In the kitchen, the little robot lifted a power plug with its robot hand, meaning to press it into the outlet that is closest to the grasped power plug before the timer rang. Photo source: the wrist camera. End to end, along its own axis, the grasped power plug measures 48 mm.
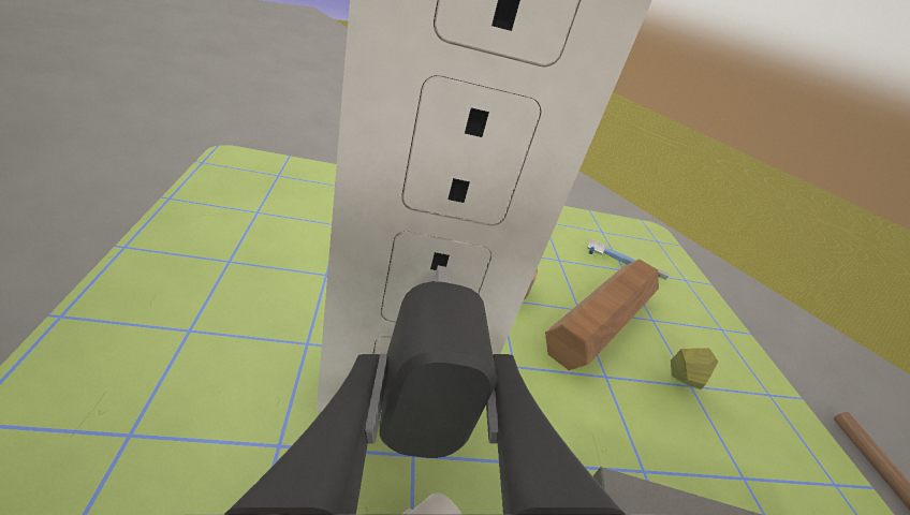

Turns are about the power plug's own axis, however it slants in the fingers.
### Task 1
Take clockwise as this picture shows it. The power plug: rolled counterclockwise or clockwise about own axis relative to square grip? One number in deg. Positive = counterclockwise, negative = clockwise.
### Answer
-16

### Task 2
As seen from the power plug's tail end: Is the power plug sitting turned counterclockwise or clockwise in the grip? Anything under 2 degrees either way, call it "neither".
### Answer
clockwise

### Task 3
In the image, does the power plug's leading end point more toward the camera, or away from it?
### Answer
away

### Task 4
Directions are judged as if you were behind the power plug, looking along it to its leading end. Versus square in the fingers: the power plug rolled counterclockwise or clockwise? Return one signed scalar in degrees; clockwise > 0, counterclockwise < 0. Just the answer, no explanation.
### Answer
16

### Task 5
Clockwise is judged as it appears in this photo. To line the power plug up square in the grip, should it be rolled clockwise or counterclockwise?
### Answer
counterclockwise
